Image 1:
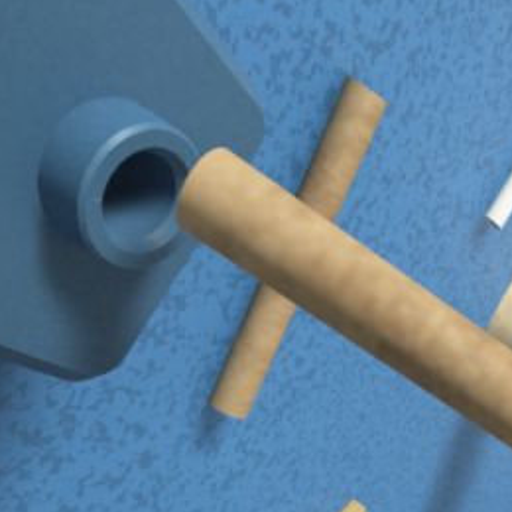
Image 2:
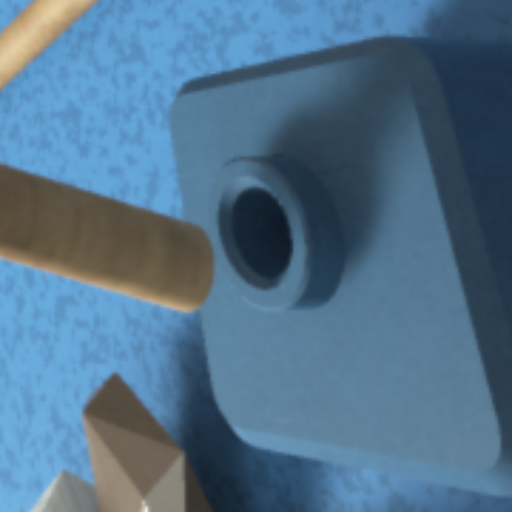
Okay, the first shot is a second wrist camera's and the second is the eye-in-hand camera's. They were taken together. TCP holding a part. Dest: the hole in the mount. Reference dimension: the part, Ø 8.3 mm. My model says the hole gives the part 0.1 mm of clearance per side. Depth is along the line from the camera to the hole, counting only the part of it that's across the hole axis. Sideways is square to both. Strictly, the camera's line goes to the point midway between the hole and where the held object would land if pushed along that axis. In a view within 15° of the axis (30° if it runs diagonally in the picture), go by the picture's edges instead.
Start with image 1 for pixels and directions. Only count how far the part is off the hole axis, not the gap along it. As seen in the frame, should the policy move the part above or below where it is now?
Below
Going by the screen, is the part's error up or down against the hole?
The error is up on the screen.
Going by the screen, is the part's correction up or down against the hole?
The correction is down on the screen.
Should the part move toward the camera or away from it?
away
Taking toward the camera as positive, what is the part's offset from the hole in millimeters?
2.7 mm
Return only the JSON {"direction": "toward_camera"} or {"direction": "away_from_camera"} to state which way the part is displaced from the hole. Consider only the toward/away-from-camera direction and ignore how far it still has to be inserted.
{"direction": "toward_camera"}
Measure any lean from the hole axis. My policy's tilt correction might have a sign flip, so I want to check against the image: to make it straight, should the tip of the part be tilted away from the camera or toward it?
The tip should be tilted away from the camera.
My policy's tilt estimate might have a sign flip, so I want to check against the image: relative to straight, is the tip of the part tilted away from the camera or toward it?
The tip is tilted toward the camera.
